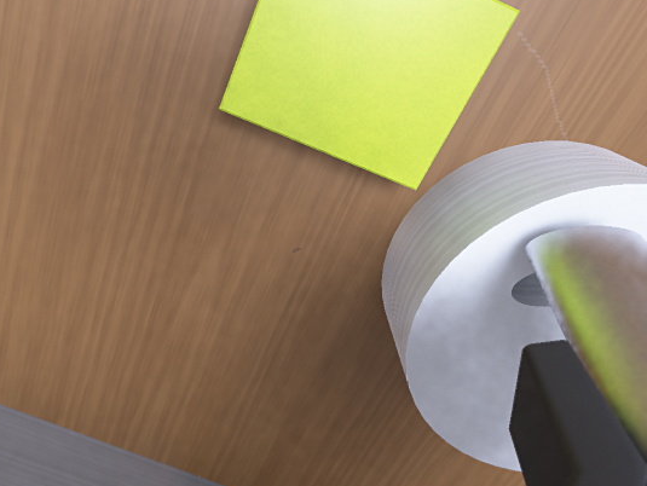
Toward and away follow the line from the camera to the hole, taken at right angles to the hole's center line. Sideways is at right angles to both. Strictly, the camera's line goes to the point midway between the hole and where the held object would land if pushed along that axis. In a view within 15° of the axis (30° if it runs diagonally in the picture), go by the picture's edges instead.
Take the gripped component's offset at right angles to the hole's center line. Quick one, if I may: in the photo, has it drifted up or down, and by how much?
Up, 8.8 mm

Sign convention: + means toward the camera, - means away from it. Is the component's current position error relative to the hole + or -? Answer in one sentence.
The error is +.

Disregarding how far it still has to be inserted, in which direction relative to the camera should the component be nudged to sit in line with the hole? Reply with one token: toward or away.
away

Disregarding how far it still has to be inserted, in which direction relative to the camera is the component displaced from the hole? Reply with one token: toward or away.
toward

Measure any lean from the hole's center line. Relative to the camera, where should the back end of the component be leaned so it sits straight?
Away from the camera

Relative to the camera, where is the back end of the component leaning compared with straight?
Toward the camera

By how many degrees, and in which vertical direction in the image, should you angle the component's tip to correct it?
10° down

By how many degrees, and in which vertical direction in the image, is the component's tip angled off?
10° up
